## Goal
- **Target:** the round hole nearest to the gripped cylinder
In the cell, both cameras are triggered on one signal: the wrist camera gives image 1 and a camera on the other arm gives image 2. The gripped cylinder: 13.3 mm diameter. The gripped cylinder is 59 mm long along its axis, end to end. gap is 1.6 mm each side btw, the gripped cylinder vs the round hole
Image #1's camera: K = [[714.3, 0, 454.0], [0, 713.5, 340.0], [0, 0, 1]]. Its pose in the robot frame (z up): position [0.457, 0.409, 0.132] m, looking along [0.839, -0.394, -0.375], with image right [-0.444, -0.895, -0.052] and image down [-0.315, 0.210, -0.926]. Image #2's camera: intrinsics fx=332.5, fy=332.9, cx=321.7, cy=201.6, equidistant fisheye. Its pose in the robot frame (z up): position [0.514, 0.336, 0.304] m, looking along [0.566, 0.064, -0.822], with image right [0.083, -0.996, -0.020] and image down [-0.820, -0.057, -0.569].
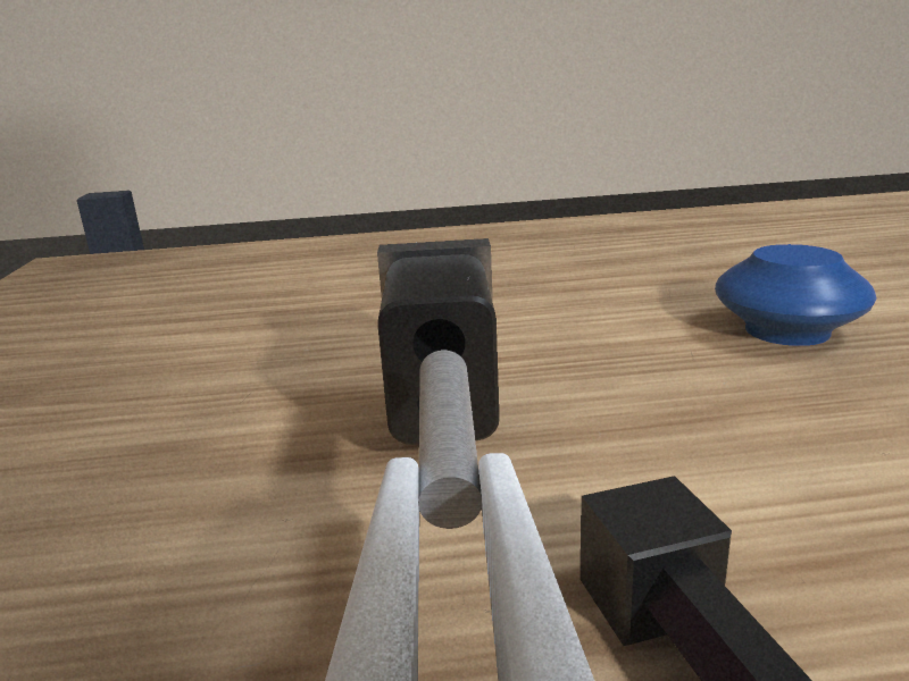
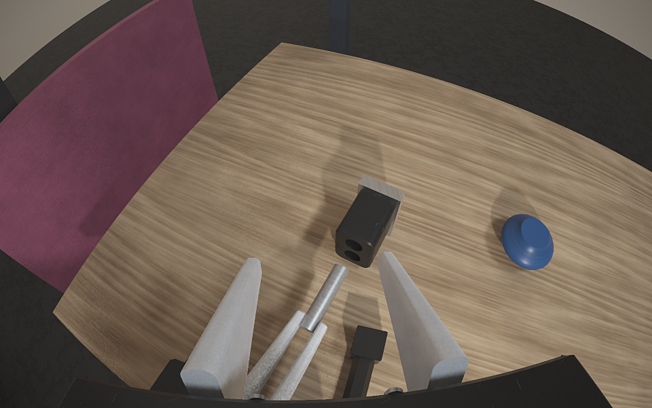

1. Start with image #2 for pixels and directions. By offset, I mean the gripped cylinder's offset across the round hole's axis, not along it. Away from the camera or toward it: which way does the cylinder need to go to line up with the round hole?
away

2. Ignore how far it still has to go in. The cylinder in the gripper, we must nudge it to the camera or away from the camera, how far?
Away from the camera, 2 mm.

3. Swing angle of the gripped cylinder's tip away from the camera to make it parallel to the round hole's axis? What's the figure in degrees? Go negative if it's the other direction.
3

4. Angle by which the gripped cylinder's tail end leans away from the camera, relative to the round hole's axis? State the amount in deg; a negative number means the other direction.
3

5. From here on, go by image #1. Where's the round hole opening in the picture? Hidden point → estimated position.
(439, 343)

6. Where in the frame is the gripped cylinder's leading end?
(443, 371)

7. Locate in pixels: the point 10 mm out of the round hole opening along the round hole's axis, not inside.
(439, 356)

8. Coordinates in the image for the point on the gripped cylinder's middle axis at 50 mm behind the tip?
(449, 478)

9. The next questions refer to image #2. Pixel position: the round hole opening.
(353, 245)

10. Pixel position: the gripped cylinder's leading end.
(341, 268)

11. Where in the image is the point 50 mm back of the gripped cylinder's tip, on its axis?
(311, 320)

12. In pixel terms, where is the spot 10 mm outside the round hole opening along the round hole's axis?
(348, 254)

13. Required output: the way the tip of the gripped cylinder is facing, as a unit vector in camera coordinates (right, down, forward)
[0.48, -0.76, 0.44]

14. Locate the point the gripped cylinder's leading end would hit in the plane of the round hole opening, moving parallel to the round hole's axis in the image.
(354, 245)

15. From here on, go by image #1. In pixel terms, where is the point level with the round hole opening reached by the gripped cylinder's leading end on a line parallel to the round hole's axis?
(442, 338)
